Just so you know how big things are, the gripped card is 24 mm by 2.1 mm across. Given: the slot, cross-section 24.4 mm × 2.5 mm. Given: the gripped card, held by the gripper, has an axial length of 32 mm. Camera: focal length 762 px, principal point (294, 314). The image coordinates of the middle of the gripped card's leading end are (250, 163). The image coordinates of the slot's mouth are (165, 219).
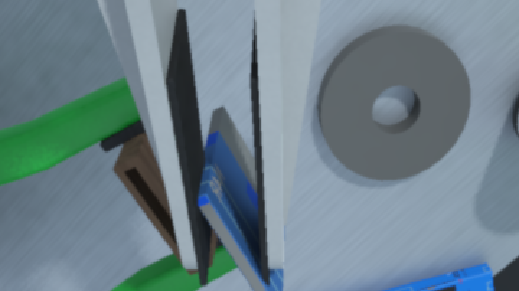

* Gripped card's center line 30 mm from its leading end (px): (240, 252)
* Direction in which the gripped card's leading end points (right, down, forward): [0.01, -0.61, 0.79]
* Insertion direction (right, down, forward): [0.01, -0.61, 0.79]
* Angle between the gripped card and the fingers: 74 degrees
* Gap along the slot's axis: 1.3 mm
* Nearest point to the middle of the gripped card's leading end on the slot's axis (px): (164, 222)

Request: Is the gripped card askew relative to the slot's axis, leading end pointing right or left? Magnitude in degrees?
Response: 0 degrees

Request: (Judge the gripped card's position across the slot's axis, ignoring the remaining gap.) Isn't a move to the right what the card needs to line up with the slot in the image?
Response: No

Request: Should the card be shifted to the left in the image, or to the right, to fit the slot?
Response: It should be shifted to the left.

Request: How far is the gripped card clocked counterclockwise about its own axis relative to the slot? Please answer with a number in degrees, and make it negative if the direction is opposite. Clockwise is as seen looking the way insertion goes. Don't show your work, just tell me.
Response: -1

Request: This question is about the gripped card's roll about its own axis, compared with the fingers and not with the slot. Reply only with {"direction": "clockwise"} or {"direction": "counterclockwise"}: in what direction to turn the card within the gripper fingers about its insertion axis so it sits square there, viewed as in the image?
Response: {"direction": "clockwise"}

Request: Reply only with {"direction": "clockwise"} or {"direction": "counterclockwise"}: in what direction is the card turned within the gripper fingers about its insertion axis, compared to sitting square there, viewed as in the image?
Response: {"direction": "counterclockwise"}

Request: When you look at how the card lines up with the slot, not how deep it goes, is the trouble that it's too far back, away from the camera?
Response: No

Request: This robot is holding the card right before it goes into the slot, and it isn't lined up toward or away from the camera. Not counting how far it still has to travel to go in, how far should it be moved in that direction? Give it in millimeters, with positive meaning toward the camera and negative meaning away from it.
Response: -16.6 mm

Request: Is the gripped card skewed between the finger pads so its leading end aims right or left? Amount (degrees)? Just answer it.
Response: 0 degrees
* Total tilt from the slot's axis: 0 degrees
